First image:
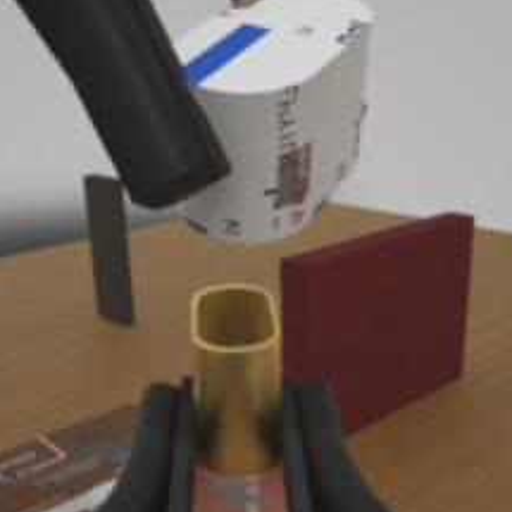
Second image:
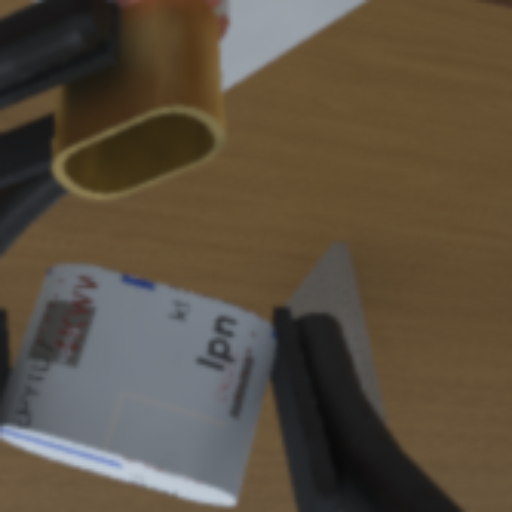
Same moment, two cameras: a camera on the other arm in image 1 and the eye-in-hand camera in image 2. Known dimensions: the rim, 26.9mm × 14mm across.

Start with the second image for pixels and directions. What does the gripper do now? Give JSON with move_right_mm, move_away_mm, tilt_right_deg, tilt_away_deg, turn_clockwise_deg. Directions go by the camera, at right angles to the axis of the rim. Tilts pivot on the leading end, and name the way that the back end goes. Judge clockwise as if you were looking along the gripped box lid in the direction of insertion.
{"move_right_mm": -3.3, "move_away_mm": -5.2, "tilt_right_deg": 17, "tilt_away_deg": -11, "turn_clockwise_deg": -35}

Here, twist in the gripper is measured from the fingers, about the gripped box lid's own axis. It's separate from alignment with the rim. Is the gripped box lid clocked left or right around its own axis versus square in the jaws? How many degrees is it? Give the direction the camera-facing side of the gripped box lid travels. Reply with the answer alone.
Left, 1°
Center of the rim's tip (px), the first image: (234, 315)
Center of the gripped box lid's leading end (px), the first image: (271, 180)
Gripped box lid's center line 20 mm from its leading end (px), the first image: (272, 52)
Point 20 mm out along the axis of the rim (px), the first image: (230, 195)
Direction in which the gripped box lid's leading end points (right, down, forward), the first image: [0.03, 0.71, 0.71]
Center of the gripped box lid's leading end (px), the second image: (162, 307)
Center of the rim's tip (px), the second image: (137, 155)
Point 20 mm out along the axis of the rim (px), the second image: (137, 274)
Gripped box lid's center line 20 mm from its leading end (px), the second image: (118, 448)
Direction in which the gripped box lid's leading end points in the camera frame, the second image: [0.28, -0.89, 0.36]
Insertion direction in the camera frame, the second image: [-0.02, -0.85, 0.53]
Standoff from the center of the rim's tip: 22.3 mm
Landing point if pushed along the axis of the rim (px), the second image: (160, 176)
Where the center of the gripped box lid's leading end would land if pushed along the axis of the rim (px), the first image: (271, 314)
